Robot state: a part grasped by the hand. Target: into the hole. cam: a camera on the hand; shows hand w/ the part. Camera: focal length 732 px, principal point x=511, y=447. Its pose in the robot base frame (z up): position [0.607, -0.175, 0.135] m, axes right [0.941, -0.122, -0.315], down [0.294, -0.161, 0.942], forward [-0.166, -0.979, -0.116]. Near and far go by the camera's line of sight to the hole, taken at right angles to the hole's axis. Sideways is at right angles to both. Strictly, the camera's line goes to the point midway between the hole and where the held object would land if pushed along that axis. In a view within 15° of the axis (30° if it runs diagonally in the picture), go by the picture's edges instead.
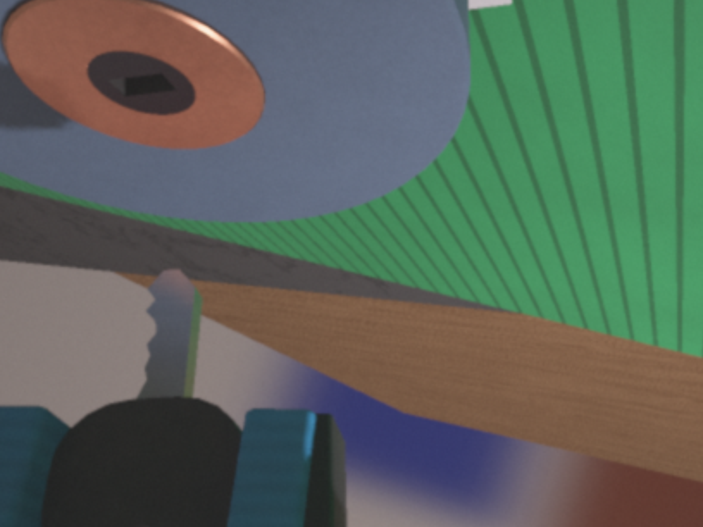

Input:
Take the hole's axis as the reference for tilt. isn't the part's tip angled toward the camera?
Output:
no

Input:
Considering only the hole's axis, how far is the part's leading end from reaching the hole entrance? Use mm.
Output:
23 mm

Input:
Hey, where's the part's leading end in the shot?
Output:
x=175, y=275

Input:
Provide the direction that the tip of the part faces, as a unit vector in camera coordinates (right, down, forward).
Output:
[-0.08, -0.92, 0.37]

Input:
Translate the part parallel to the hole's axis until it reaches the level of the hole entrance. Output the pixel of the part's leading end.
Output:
x=181, y=126

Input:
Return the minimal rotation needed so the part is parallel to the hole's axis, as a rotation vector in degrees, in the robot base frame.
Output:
[11, -4, -4]

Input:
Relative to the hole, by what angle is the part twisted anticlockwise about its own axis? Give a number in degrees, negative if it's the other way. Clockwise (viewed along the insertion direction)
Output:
-9

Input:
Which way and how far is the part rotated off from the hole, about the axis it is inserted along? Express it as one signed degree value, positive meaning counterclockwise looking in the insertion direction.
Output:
-9°

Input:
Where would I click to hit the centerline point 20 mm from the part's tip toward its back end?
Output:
x=160, y=404

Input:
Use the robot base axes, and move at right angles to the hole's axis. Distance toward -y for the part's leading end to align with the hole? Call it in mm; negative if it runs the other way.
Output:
-9

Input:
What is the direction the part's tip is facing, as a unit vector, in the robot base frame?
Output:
[-0.41, -0.21, -0.89]

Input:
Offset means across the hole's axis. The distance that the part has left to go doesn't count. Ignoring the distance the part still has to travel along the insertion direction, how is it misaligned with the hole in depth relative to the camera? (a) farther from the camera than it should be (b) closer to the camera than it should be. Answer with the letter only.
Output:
a

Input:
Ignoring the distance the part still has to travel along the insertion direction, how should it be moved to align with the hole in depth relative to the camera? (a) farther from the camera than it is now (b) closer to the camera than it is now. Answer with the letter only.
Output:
b

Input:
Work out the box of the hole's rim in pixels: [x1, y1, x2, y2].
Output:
[108, 73, 176, 96]

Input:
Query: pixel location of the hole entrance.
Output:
x=142, y=84

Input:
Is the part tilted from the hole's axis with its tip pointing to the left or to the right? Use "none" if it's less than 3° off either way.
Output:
Right

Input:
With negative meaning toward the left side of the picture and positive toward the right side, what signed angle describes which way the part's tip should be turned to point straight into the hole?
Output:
-4°

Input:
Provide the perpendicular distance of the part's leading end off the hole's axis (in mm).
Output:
9
